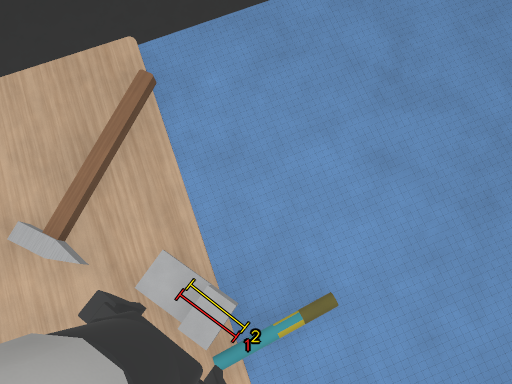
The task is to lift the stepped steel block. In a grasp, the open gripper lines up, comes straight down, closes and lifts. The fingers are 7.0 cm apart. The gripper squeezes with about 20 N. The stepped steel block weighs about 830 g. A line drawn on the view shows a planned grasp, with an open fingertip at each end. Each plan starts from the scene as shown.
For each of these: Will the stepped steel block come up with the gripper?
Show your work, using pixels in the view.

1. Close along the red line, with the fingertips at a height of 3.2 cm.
Open fingertips: [179, 294] and [236, 336]
Way in: clear.
The fingers overlap it by 1.3 cm from their tips.
Width at the pads: 3.4 cm
Once gripped, the pads press on it head-on.
Weight: about 830 g
Center of mass: [198, 306], 1.5 cm horizontally from the middle of where it's gripped
The pads can hold that.
Answer: Yes

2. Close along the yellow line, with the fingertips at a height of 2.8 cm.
Open fingertips: [190, 284] and [244, 327]
Way in: clear.
The fingers overlap it by 1.6 cm from their tips.
Width at the pads: 3.4 cm
Once gripped, the pads press on it head-on.
Weight: about 830 g
Center of mass: [198, 306], 2.0 cm horizontally from the middle of where it's gripped
The pads can hold that.
Answer: Yes
